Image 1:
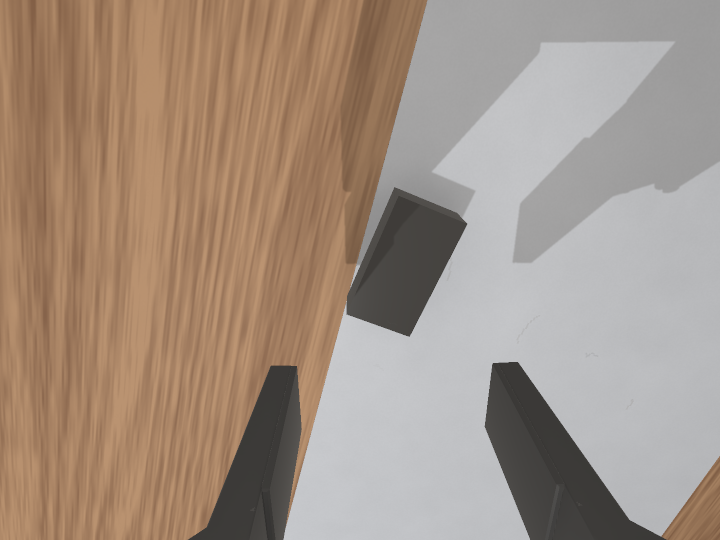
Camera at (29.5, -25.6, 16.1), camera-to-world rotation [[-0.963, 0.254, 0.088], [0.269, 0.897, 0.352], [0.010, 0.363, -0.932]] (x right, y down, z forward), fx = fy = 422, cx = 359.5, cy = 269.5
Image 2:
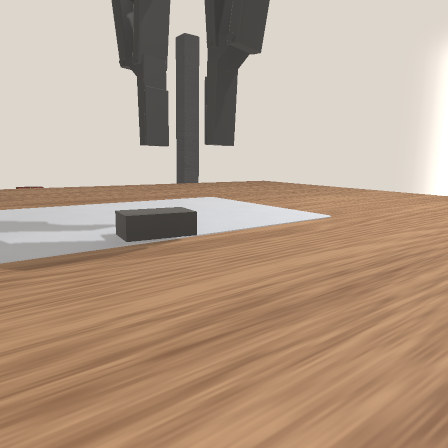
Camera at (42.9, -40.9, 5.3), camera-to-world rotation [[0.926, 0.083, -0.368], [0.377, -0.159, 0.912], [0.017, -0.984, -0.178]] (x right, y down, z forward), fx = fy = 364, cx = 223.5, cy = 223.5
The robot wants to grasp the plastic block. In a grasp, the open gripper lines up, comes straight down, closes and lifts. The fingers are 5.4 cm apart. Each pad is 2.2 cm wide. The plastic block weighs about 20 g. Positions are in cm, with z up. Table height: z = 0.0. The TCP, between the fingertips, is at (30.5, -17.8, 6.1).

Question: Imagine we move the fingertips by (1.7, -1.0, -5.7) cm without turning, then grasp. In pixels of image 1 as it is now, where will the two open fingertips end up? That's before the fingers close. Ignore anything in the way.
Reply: (268, 298) and (400, 296)

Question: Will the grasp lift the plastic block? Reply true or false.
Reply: false

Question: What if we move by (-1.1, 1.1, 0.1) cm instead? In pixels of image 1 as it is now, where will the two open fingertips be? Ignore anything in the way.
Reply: (347, 419) and (533, 417)

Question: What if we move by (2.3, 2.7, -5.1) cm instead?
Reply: (283, 384) and (409, 382)

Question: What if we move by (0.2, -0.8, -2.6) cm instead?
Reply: (296, 331) and (456, 328)

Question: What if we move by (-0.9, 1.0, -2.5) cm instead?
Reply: (342, 368) and (496, 366)

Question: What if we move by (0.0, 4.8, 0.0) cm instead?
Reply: (346, 513) and (511, 510)

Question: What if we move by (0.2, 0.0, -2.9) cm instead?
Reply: (305, 345) and (458, 343)

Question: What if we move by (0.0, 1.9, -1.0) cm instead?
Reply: (322, 424) and (488, 421)
